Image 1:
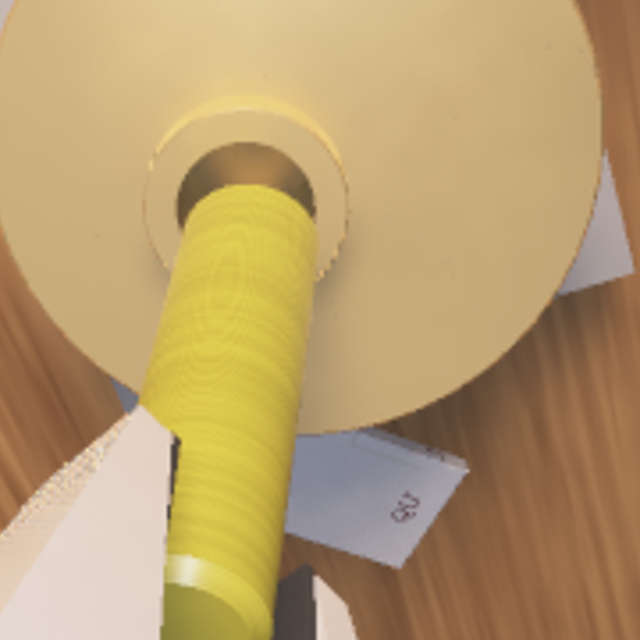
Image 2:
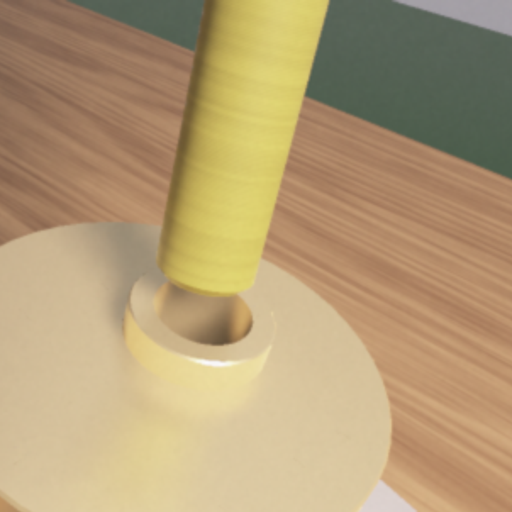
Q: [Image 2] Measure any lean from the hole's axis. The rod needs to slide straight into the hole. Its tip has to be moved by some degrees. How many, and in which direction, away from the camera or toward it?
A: 13.3 degrees, away from the camera.
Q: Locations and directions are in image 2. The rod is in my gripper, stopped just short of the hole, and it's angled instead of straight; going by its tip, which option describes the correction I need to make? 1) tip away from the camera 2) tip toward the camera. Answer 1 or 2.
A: 1
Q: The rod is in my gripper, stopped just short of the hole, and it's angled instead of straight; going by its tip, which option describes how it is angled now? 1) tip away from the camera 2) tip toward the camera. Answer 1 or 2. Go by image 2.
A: 2
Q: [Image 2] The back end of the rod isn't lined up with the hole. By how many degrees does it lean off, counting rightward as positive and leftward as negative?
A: -3.6°
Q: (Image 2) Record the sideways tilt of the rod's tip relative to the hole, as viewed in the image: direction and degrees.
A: Right, 3.6°
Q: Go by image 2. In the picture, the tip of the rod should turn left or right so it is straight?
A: left
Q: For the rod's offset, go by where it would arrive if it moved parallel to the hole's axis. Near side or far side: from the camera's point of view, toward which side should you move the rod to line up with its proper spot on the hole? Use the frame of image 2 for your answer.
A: Near side
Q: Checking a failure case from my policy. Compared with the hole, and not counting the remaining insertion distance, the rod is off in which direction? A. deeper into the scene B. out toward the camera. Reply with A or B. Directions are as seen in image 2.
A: A
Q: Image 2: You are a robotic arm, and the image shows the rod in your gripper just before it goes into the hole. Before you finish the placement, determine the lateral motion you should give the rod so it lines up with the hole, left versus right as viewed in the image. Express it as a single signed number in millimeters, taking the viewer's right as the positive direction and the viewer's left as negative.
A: +2 mm
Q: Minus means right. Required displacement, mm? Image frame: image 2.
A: -2 mm
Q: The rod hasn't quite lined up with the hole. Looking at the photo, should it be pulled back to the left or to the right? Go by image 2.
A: It should be pulled back to the right.
